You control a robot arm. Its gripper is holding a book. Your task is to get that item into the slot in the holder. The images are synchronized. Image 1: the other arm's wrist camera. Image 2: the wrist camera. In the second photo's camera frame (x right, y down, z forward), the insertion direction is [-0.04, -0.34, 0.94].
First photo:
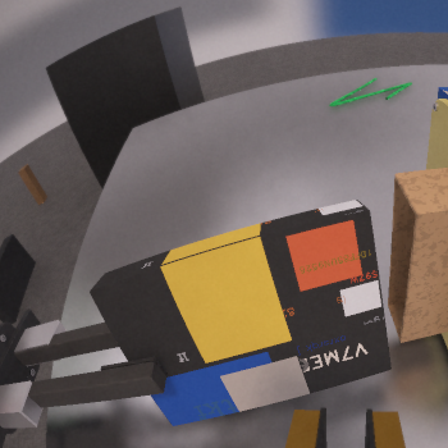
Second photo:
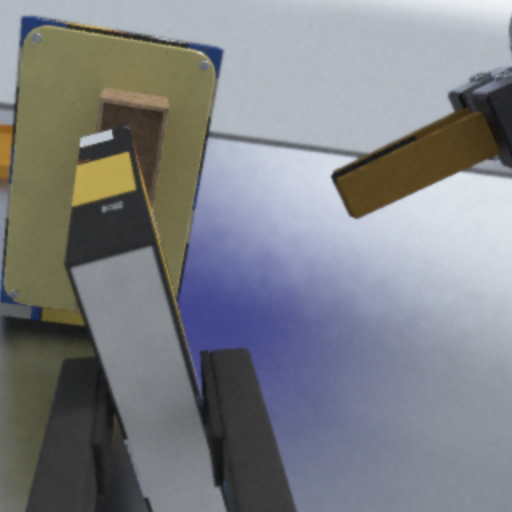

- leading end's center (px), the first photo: (376, 291)
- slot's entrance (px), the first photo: (398, 271)
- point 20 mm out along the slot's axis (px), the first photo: (357, 280)
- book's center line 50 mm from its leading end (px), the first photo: (269, 320)
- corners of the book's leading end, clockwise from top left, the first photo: (358, 200), (369, 209), (391, 368), (380, 348)
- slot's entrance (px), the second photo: (118, 215)
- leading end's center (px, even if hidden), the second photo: (134, 233)
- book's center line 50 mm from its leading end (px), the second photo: (142, 288)
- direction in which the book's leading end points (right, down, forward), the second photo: [-0.11, -0.35, 0.93]
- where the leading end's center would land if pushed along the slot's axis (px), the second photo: (135, 223)
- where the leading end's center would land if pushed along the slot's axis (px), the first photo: (402, 286)
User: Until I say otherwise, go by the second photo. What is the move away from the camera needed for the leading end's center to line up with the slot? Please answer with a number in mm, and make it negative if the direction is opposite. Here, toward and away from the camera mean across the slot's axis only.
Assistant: -2.4
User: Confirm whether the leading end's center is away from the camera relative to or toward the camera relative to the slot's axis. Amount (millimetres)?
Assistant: away, 2.4 mm
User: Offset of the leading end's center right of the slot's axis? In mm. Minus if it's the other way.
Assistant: 6.9
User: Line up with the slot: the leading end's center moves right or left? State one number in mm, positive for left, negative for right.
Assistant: 6.9
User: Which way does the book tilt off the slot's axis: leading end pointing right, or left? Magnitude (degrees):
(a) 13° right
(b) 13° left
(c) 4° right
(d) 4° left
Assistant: d
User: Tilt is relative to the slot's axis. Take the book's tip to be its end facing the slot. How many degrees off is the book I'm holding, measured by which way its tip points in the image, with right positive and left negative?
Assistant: -4°
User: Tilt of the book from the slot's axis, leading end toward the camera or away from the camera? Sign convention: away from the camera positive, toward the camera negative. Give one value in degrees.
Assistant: 0
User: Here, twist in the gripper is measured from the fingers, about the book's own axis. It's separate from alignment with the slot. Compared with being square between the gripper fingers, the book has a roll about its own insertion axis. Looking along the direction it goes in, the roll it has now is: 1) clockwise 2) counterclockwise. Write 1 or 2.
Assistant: 2
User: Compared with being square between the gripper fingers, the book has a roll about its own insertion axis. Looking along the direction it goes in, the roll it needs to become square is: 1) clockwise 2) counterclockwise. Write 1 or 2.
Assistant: 1
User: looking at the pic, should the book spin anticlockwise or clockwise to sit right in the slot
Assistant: clockwise
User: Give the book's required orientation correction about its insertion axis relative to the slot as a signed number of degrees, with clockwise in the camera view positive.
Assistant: 23°
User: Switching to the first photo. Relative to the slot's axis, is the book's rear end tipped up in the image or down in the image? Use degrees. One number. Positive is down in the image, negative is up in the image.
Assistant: 3
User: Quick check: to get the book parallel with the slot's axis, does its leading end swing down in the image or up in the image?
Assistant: down
